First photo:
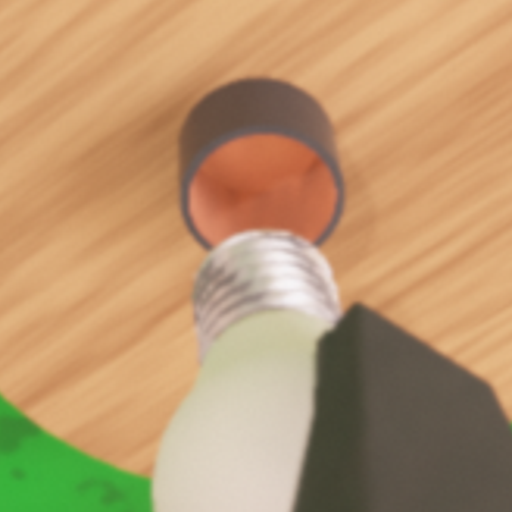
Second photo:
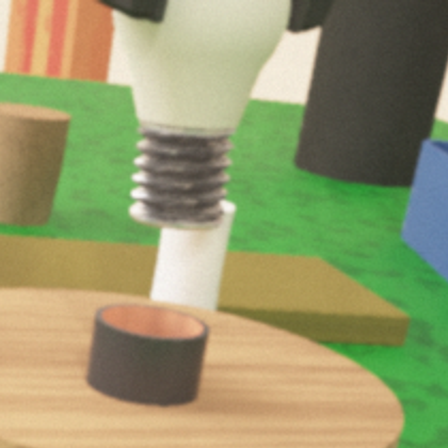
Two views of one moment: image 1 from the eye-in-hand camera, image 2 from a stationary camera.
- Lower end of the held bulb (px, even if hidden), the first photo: [261, 287]
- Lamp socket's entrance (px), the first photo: [262, 199]
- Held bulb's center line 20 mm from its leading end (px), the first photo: [281, 393]
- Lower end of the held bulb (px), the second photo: [176, 220]
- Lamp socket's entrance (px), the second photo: [152, 321]
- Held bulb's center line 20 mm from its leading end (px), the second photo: [189, 102]
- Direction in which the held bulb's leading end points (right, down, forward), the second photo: [-0.07, 0.91, 0.42]
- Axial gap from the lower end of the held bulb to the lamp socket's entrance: 18 mm
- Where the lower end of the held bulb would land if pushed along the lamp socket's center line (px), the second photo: [159, 322]
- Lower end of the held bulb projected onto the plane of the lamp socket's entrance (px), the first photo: [253, 202]
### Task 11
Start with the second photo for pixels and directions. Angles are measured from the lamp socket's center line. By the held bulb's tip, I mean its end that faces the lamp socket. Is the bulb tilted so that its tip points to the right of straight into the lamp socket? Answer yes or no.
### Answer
yes
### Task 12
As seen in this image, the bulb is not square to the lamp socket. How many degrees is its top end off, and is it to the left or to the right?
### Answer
3 degrees, to the left
